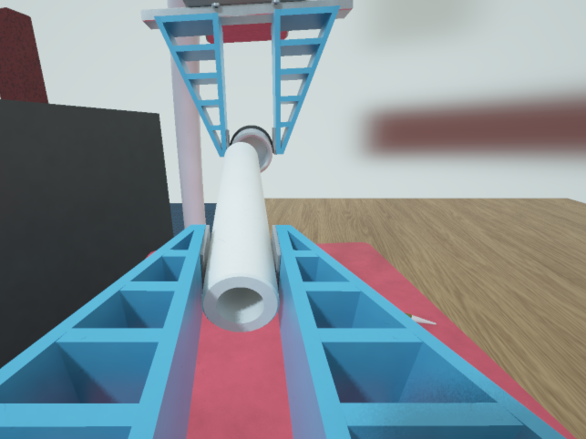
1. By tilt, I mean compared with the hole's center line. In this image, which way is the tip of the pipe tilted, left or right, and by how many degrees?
Left, 2 degrees
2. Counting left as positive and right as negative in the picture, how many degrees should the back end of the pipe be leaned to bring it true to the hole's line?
2°
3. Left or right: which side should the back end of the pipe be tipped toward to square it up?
Left
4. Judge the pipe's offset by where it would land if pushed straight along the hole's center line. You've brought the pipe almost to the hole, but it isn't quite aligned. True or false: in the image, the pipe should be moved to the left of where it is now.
False
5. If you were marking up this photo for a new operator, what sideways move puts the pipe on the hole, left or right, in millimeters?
Right, 6.0 mm
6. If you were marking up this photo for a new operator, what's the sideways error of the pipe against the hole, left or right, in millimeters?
Left, 6.0 mm
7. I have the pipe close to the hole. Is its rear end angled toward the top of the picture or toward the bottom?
Bottom
